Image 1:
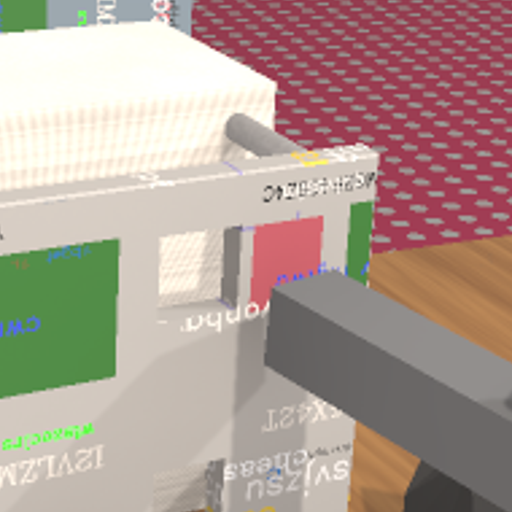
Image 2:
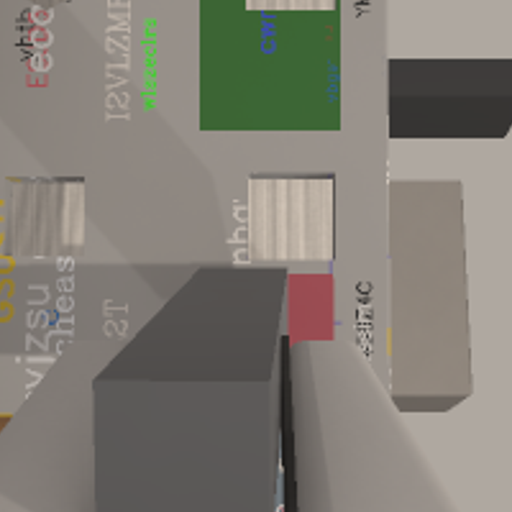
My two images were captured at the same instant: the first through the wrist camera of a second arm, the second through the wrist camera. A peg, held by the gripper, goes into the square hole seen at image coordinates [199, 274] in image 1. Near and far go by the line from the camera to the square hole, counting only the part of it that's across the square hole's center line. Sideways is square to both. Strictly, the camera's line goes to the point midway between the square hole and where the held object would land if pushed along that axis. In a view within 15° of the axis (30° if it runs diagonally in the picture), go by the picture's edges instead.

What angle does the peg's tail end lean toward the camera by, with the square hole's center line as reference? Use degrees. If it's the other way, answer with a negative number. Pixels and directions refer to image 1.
-10.1
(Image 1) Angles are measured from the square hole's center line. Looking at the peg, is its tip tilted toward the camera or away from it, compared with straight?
toward
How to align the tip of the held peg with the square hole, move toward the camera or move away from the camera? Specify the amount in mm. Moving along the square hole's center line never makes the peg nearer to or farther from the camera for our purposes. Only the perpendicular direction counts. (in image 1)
Toward, 16.0 mm
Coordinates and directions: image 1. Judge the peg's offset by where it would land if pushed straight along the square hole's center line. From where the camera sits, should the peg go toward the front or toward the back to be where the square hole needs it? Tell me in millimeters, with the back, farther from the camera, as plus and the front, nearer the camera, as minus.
-16.0 mm
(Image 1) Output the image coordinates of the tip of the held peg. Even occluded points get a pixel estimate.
(299, 316)
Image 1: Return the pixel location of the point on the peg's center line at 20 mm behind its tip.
(391, 368)
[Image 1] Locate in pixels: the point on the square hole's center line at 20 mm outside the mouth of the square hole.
(268, 324)
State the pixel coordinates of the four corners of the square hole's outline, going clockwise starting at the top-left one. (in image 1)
(160, 237), (242, 225), (237, 309), (157, 323)
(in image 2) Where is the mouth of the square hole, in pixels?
(291, 216)
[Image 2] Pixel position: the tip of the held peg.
(244, 309)
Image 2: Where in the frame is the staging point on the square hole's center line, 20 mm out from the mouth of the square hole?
(296, 197)
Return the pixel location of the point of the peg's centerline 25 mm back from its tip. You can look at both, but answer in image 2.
(233, 338)
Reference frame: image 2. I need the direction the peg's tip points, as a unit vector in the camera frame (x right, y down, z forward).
[0.05, -0.12, 0.99]
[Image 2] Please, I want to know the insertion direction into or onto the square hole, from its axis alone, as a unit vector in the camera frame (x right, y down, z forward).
[0.00, 0.07, 1.00]
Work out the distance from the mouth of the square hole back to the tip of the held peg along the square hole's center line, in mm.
5.3 mm
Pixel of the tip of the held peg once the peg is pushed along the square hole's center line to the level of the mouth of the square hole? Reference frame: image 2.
(245, 311)
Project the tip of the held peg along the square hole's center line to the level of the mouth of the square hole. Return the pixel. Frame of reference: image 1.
(281, 303)
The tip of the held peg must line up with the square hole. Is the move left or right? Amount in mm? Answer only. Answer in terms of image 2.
Right, 7.2 mm
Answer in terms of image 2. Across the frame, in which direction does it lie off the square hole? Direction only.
left
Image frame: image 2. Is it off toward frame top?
No
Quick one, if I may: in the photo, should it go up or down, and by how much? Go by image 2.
Up, 14.7 mm
